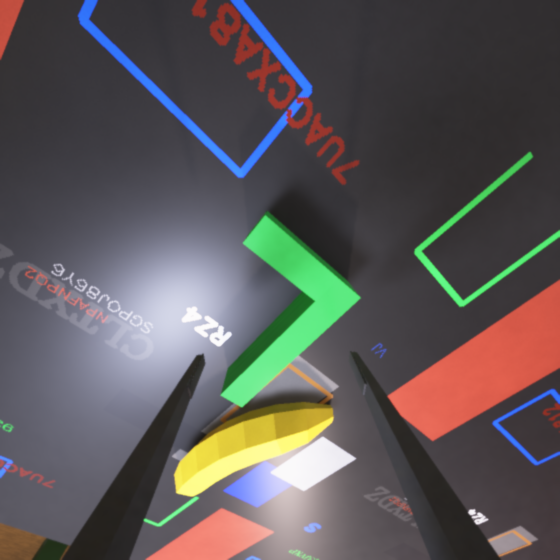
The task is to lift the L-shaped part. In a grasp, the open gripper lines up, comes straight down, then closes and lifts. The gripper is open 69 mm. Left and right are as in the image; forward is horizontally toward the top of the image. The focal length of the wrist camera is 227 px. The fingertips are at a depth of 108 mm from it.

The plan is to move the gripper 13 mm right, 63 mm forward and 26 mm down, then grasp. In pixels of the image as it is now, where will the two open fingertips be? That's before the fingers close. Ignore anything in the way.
(230, 215) and (373, 214)

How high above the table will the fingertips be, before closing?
15 mm

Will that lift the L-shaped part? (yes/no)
no

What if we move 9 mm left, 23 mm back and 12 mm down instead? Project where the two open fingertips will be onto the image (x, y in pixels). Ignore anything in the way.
(199, 376) and (322, 373)

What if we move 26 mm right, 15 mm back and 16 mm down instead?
(261, 359) and (382, 357)

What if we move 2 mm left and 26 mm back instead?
(206, 398) and (338, 395)

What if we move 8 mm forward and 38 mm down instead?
(220, 305) and (332, 303)

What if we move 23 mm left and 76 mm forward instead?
(110, 184) and (308, 183)

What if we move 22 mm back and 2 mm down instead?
(210, 389) and (343, 387)

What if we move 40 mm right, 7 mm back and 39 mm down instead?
(285, 324) and (390, 323)
